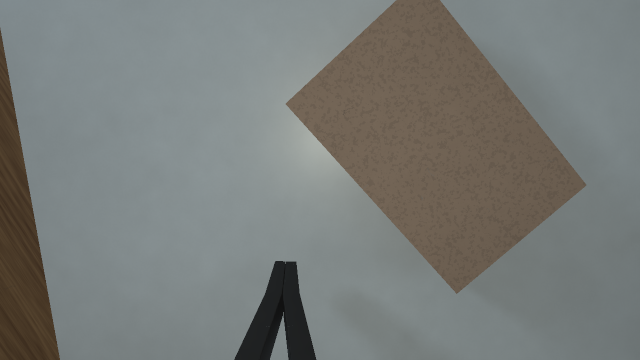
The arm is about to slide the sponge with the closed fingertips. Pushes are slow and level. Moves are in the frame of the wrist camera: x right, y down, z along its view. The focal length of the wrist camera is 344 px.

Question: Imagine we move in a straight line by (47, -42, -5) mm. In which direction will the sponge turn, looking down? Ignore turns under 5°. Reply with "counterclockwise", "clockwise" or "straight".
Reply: straight

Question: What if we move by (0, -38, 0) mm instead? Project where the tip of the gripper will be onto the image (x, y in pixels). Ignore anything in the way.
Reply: (286, 183)
